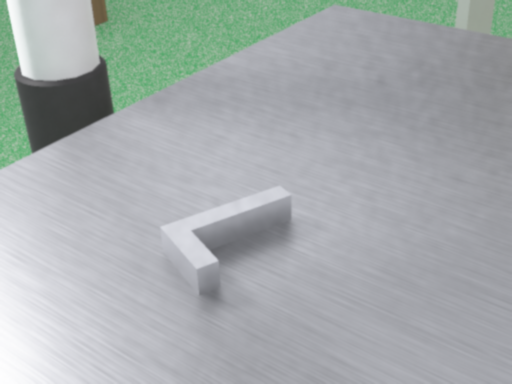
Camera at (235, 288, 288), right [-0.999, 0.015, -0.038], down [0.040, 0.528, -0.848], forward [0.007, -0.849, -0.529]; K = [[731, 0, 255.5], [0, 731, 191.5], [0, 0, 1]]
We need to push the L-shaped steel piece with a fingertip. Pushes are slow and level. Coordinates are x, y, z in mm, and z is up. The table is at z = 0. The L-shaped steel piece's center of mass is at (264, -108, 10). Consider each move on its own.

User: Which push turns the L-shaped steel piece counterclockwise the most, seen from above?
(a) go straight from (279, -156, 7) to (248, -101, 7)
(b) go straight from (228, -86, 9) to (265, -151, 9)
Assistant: (b)

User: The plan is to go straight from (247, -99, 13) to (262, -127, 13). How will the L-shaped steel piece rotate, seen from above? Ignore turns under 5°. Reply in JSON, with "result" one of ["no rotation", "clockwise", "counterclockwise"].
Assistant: {"result": "counterclockwise"}

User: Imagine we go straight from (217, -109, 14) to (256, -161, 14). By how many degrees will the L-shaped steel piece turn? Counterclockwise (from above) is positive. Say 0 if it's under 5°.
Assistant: 45
